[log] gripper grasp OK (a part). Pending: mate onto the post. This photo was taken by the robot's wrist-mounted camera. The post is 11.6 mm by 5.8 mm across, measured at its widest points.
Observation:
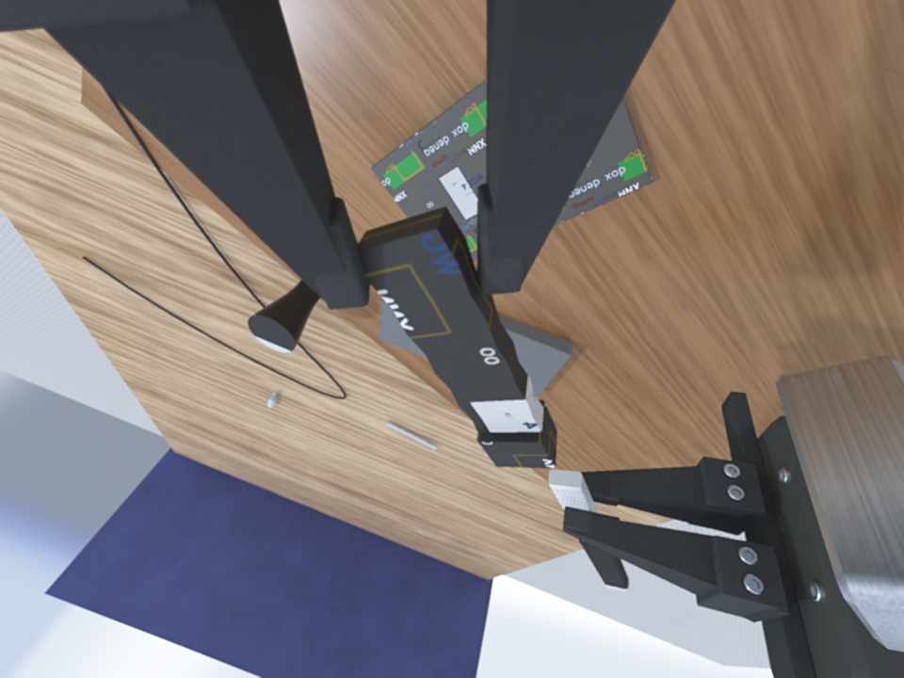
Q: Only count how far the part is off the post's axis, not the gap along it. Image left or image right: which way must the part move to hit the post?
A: Image right
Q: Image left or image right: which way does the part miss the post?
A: Image left
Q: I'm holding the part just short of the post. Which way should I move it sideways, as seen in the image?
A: Right.
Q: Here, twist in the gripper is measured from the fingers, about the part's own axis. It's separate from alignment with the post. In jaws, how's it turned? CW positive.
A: +18°
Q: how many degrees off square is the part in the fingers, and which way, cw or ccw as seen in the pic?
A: 18° cw
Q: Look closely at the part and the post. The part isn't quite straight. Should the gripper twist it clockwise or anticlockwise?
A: clockwise
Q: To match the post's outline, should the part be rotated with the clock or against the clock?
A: with
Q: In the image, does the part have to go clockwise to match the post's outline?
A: Yes.
